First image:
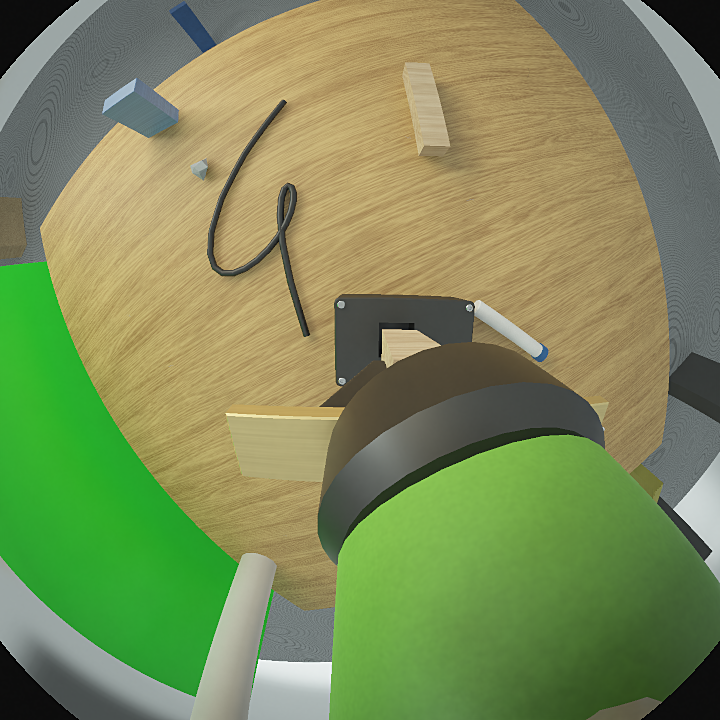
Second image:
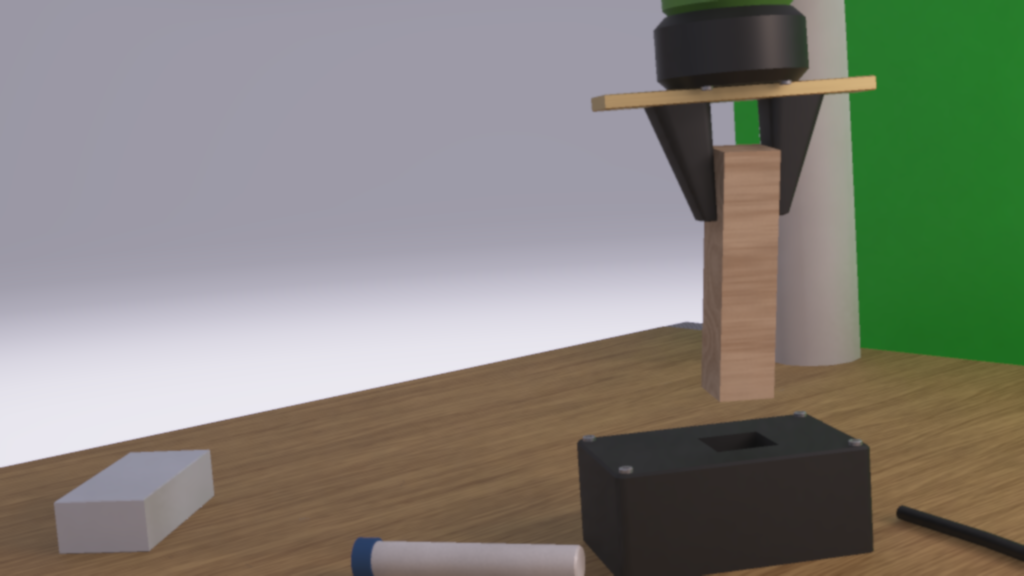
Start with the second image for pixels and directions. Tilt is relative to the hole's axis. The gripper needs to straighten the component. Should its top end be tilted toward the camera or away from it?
away
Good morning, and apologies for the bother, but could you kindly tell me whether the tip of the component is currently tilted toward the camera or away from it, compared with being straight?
Away
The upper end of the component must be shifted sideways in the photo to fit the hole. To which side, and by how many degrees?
Left, 4°
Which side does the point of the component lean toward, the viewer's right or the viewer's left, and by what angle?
The viewer's left, 4°
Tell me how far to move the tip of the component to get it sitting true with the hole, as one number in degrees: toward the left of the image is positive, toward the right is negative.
-4°
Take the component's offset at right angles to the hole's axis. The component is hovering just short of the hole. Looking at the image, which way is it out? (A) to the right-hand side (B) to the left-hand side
A
